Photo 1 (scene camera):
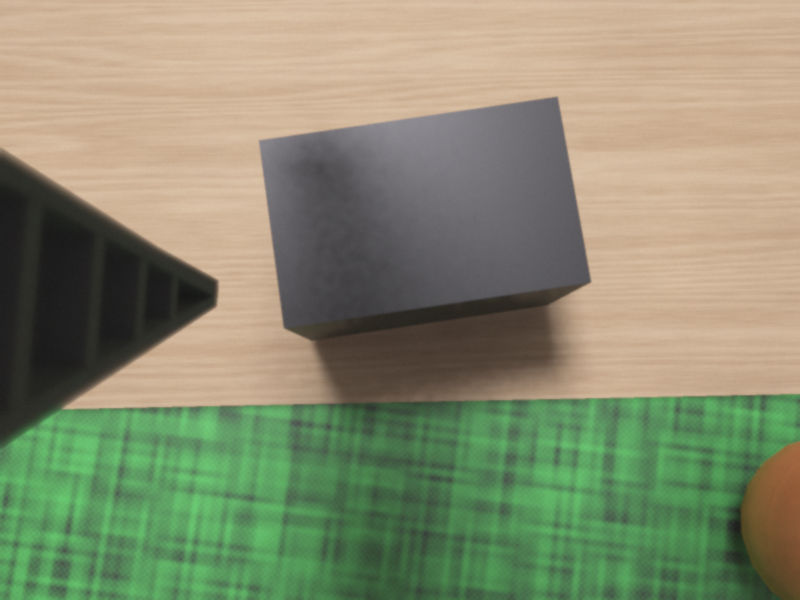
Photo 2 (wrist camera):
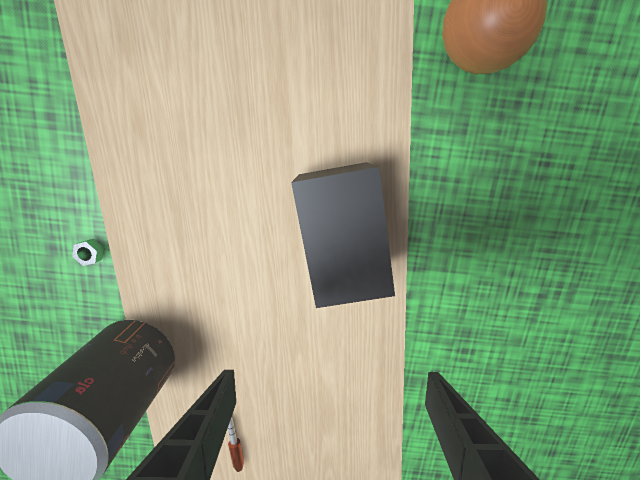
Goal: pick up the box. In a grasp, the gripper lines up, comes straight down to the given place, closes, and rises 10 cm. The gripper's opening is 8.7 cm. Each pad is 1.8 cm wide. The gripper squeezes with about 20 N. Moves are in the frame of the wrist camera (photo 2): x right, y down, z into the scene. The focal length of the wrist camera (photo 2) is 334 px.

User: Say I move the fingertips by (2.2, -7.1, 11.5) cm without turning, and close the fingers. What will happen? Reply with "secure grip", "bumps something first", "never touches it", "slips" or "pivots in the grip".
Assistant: secure grip

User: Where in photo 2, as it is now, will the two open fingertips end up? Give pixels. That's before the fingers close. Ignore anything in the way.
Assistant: (298, 234) and (407, 235)

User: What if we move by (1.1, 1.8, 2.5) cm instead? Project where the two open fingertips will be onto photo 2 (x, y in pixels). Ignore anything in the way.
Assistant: (268, 399) and (432, 401)

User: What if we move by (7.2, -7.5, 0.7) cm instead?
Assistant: (389, 222) and (573, 223)
